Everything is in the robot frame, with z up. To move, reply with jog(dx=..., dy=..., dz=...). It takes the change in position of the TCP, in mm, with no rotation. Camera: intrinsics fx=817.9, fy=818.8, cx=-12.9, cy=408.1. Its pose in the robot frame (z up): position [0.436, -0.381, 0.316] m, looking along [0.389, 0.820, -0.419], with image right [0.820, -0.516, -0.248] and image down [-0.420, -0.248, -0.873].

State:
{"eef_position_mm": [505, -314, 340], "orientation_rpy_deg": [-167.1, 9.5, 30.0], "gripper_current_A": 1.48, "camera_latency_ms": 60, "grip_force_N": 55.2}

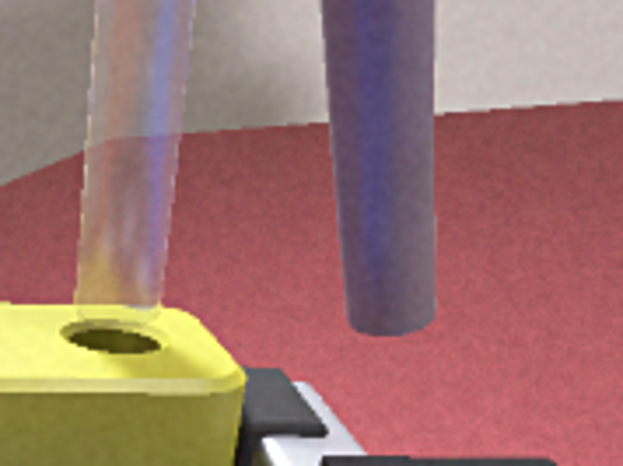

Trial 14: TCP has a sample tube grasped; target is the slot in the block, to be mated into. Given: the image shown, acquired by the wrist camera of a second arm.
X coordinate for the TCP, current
505 mm
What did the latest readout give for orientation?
[-167.1, 9.5, 30.0]
